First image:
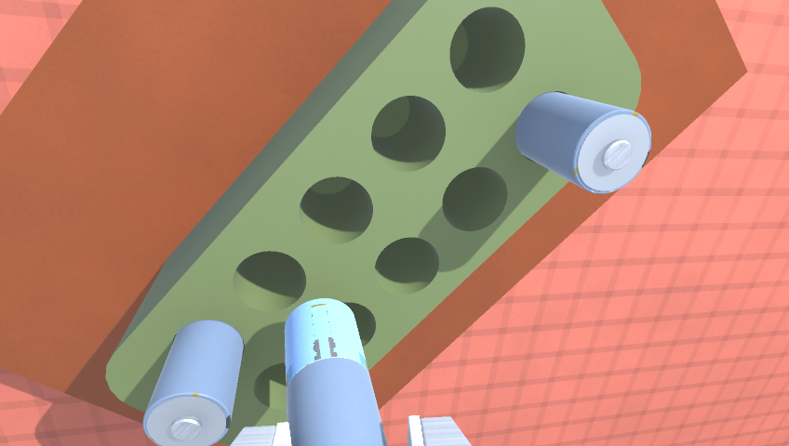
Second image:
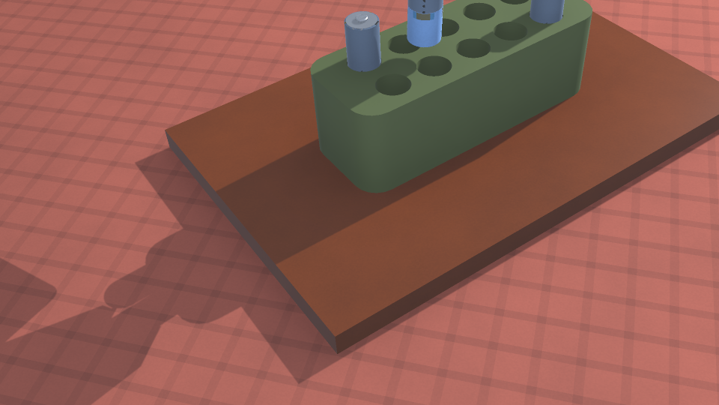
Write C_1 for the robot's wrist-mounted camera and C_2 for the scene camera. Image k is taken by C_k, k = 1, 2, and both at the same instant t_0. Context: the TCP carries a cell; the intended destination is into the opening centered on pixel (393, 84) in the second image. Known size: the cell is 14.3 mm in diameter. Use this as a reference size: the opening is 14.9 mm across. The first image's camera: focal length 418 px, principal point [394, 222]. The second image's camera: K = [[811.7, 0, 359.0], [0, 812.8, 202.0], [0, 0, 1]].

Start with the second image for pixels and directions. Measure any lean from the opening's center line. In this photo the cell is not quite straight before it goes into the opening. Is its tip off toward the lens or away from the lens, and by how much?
Away from the lens, 2°
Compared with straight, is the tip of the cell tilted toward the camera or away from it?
The tip is tilted 2° away from the camera.
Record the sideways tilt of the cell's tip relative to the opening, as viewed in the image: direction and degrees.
Left, 2°
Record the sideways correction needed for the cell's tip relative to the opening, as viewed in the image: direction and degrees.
Right, 2°
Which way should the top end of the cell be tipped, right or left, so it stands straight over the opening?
It should be tipped left.
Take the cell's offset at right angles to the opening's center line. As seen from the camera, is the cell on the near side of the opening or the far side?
far
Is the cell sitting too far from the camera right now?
Yes
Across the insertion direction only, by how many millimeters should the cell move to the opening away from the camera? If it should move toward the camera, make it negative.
-21.1 mm
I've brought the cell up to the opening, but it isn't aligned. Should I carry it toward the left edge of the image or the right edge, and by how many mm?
The left edge, 13.0 mm
